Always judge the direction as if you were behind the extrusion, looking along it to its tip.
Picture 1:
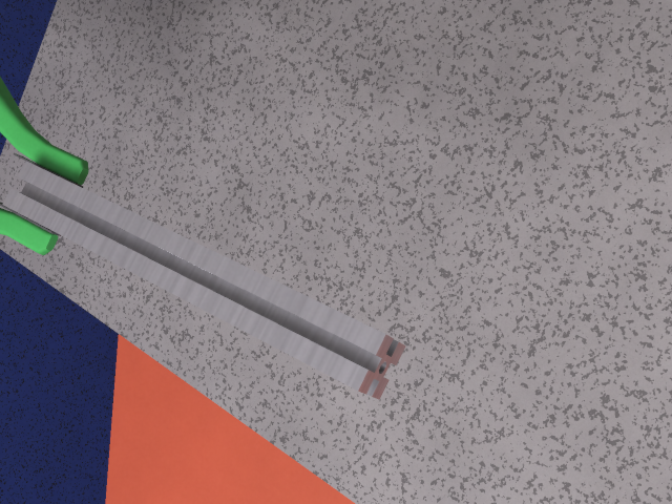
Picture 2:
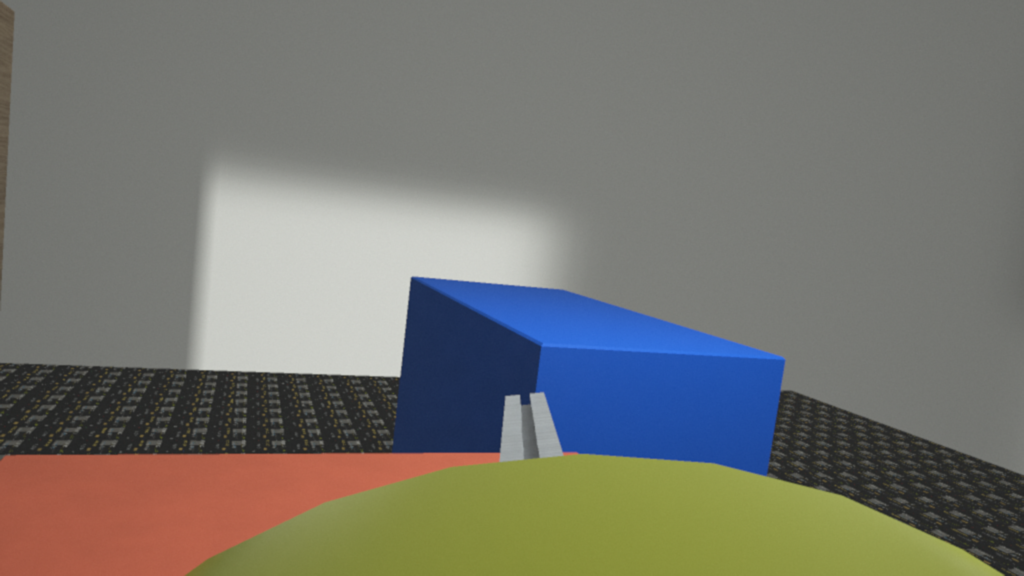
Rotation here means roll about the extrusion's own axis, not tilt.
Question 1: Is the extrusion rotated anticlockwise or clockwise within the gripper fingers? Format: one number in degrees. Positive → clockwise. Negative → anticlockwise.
-5
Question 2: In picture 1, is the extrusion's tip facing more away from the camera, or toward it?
Toward
